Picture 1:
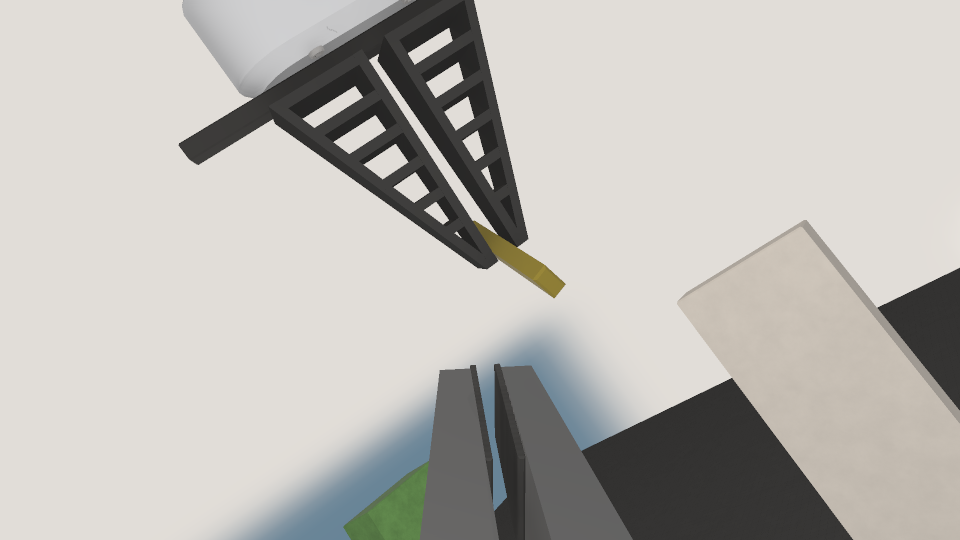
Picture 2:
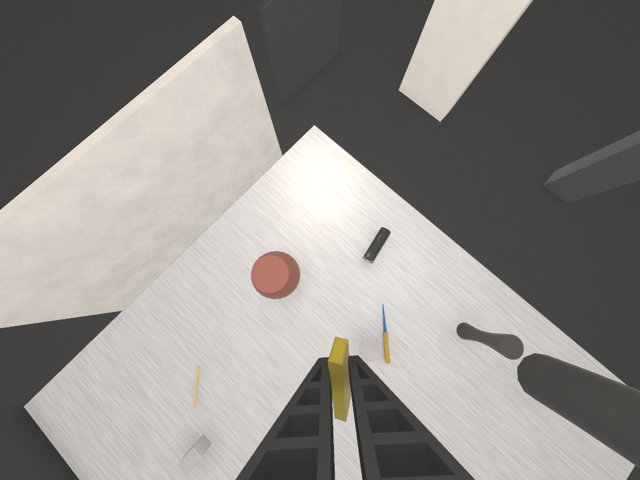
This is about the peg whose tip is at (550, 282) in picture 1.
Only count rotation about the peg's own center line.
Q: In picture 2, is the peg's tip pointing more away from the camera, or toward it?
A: away
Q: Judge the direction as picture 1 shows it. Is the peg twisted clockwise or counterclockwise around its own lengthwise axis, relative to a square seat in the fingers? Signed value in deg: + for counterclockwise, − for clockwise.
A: 18.4
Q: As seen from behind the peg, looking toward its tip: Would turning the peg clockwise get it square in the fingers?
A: no
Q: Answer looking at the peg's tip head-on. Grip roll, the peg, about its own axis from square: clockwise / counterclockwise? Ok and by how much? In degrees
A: counterclockwise, 18.4°
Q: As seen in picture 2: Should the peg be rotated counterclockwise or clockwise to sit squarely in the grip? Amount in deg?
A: counterclockwise, 18.4°
